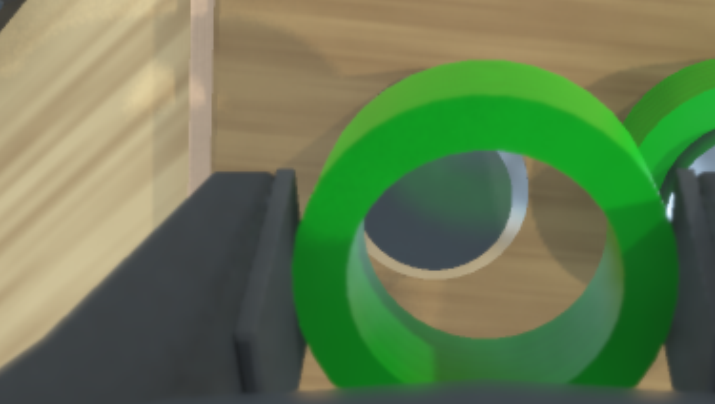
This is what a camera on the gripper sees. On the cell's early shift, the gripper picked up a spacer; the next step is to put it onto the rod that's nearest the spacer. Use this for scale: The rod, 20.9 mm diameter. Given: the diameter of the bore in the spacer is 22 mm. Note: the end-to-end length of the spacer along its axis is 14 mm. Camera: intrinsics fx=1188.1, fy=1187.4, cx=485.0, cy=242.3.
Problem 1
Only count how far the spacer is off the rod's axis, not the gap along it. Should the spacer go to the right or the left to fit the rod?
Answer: It should go to the left.
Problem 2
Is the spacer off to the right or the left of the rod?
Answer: It's off to the right.
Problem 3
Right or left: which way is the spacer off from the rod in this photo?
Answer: It's off to the right.
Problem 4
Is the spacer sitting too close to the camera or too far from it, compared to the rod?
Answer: Too close
